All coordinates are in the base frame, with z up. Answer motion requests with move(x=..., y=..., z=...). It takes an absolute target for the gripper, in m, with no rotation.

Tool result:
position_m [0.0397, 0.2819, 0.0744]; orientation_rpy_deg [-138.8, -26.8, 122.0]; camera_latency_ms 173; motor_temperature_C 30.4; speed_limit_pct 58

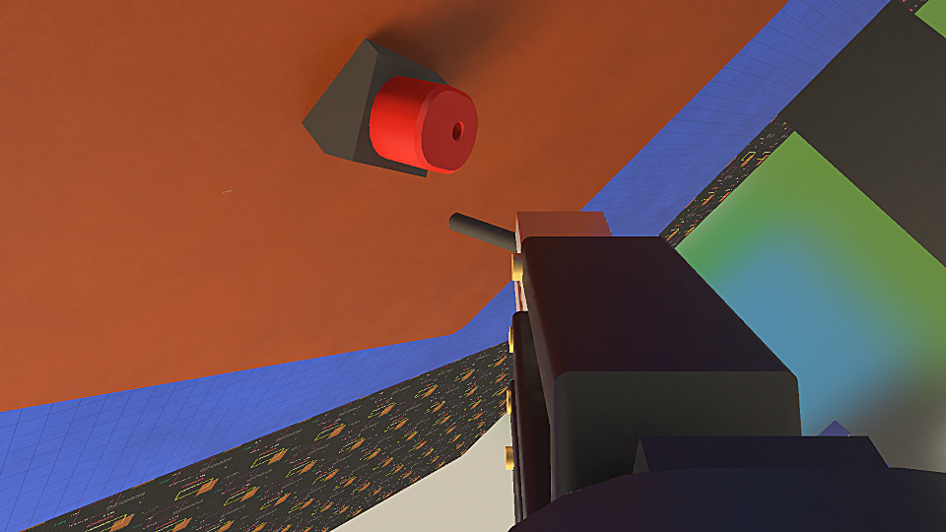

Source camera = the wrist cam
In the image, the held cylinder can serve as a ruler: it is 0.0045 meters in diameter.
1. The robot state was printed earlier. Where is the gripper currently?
[0.0397, 0.2819, 0.0744]
